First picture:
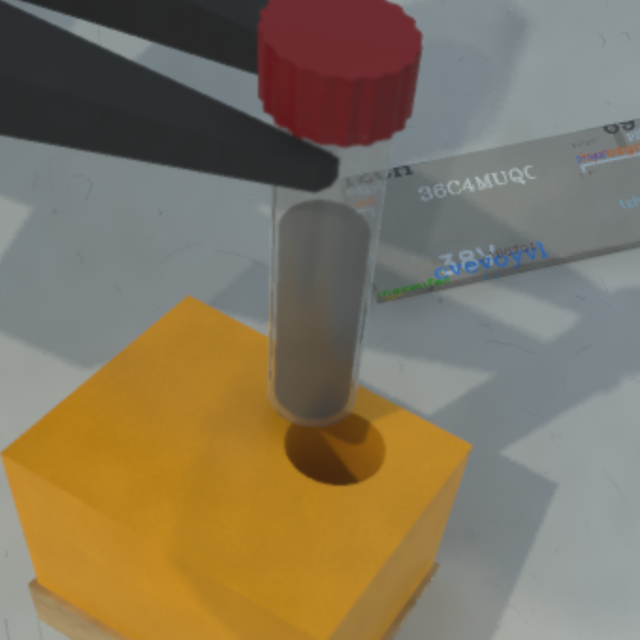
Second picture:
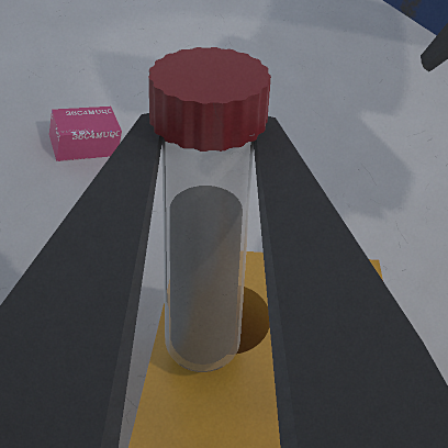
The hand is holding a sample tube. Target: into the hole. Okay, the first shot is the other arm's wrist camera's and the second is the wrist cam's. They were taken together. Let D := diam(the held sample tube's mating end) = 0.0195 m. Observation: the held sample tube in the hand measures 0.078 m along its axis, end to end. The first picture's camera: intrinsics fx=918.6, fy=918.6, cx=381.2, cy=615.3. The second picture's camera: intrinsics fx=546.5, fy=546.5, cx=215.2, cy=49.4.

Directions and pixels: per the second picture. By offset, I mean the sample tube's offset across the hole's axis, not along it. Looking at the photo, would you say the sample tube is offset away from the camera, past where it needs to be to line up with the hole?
No

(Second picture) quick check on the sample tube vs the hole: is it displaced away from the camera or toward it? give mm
toward the camera, 9.3 mm

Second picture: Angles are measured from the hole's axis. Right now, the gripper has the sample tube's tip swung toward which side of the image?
Left

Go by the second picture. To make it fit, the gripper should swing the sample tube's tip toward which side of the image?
Right

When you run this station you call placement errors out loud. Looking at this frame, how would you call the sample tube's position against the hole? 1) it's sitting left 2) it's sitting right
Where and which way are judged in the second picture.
1

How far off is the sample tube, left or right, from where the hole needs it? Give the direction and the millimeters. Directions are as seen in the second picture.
7.7 mm left
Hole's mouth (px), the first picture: (335,446)
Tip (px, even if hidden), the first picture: (311,395)
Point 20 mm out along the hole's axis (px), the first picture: (345,378)
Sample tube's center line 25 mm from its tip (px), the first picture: (318,308)
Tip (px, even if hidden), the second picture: (202,338)
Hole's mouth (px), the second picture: (230,317)
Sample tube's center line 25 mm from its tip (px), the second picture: (204,268)
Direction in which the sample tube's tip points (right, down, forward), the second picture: [-0.03, 0.91, 0.42]
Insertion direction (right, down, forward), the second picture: [0.03, 0.91, 0.42]
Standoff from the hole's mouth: 4.1 mm
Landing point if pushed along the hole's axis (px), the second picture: (203,349)
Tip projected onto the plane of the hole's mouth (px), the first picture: (310,408)

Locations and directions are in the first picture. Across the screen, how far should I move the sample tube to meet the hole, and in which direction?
6.6 mm to the right

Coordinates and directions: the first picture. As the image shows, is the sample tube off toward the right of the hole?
No
